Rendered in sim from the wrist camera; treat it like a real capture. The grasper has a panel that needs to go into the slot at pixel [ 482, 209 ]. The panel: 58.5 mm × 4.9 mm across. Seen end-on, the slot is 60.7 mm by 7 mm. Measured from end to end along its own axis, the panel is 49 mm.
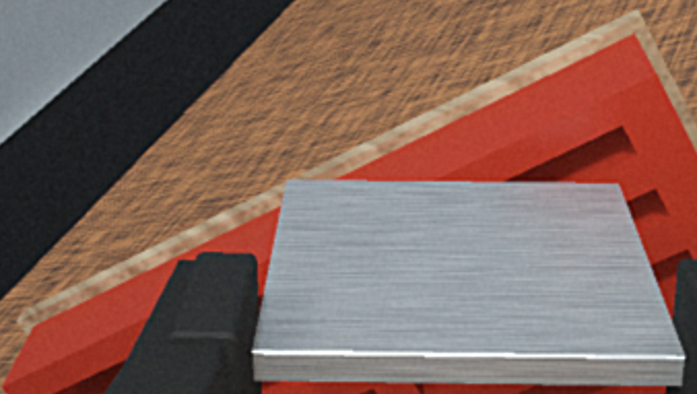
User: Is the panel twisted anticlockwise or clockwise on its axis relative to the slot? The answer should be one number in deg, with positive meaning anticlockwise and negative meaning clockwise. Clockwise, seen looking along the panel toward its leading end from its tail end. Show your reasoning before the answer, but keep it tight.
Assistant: Across its leading end, its midline runs from (287, 191) to (617, 195)
Matched to the slot, that would run from (309, 261) to (601, 121)
So it's rolled about 29° clockwise
=> -29
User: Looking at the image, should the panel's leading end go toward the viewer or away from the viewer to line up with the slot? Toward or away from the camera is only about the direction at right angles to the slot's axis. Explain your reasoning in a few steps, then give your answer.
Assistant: Leading end at (451, 193), slot at (482, 209)
Gap along the axis ≈ 9.5 mm
Pushed straight in, it lands at (449, 168)
Its miss has a component of 44.2 px toward the viewer
Scale that way ≈ 4.75 px/mm
Offset = 44.2 / 4.75 = 9.3 mm
=> Away
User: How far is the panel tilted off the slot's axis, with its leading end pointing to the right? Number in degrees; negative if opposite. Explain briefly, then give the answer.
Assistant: Leading end at (451, 193)
30 mm back along its center line: (460, 290)
If it were straight, that would be at (459, 290)
The difference has a component of 1.3 px to the right
At about 6.59 px/mm, that's 1.3 / 6.59 = 0.2 mm
Its tail end leans asin(0.2 / 30) = 0° that way
=> 0
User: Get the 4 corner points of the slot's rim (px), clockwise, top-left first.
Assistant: (333, 261), (622, 125), (638, 155), (351, 288)
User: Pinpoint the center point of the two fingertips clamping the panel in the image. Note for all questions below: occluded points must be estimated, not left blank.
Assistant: (464, 335)
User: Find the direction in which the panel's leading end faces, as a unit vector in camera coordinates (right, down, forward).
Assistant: [0.02, -0.33, 0.94]
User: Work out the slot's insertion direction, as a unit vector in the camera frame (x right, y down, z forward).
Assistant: [0.03, -0.33, 0.94]
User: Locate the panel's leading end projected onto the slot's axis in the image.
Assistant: (486, 236)
